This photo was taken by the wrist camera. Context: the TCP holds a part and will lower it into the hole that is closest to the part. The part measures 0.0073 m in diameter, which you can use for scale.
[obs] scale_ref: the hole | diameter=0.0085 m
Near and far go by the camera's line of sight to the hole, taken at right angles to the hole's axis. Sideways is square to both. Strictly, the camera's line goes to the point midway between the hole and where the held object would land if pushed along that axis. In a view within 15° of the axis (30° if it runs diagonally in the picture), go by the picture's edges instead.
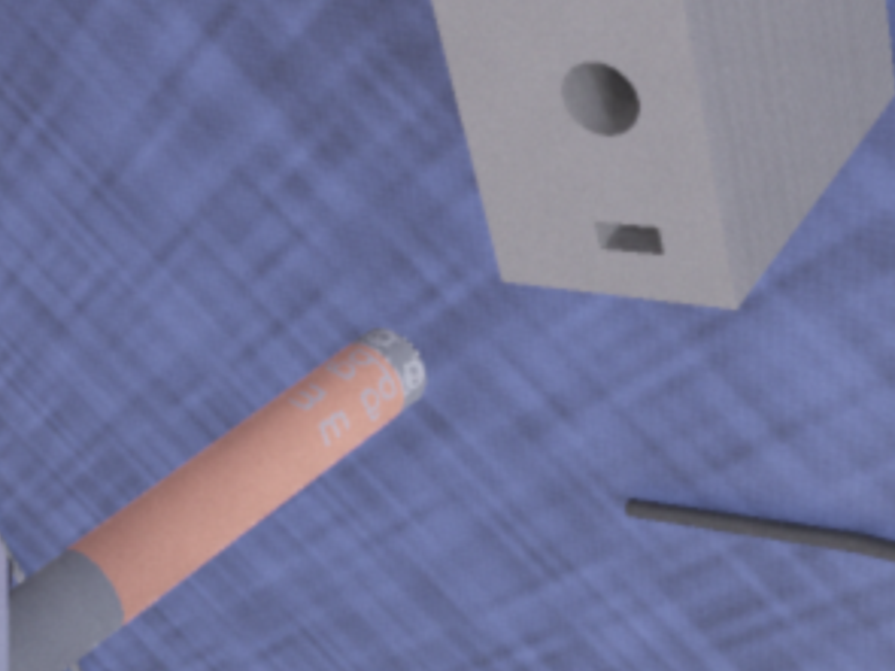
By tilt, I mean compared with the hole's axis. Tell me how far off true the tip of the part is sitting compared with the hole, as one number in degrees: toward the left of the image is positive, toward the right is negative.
-9°

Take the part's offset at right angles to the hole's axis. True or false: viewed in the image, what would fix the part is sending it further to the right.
False

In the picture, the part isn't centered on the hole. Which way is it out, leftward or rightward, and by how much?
Rightward, 2.5 mm

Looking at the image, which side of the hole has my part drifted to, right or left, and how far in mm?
Right, 2.5 mm

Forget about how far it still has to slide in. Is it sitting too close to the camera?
No

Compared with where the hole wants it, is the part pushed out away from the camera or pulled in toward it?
Pushed out

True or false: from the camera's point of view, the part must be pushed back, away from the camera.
False
